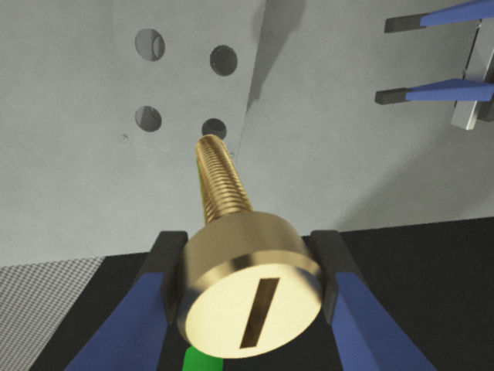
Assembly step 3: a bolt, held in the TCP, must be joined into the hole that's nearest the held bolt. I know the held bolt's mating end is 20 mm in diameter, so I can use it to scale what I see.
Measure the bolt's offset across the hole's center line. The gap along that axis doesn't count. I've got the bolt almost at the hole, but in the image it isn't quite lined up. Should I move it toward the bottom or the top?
top
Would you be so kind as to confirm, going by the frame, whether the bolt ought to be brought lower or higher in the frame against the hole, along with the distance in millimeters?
Higher, 1.9 mm
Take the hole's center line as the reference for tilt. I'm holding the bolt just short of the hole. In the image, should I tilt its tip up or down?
Down
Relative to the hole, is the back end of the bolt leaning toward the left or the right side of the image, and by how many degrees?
Toward the right side, 10 degrees
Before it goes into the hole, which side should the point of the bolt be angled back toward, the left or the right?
It should be angled back toward the right.
